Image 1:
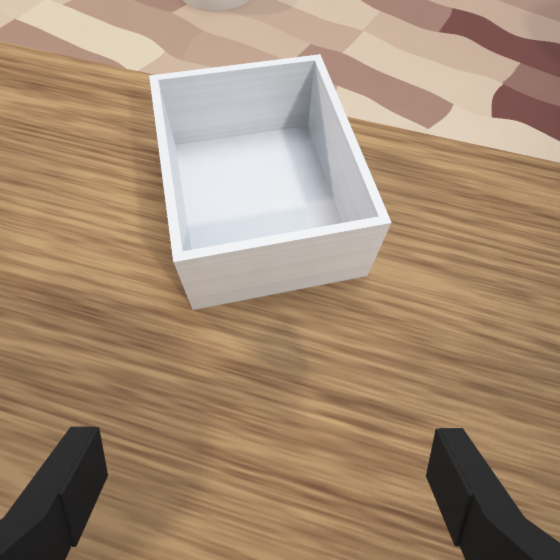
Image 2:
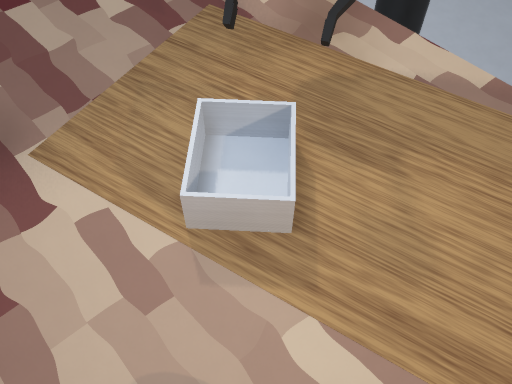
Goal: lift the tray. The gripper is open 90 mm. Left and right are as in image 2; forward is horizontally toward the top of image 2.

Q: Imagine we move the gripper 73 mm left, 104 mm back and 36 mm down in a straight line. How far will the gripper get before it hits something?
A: About 76 mm
